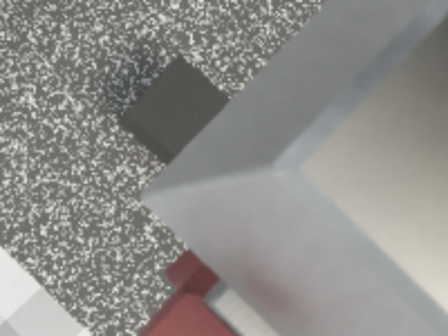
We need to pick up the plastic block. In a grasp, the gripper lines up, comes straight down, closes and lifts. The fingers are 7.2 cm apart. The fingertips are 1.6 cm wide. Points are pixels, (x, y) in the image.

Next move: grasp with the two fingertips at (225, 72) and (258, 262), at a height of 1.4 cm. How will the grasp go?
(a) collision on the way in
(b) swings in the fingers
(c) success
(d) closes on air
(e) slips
e
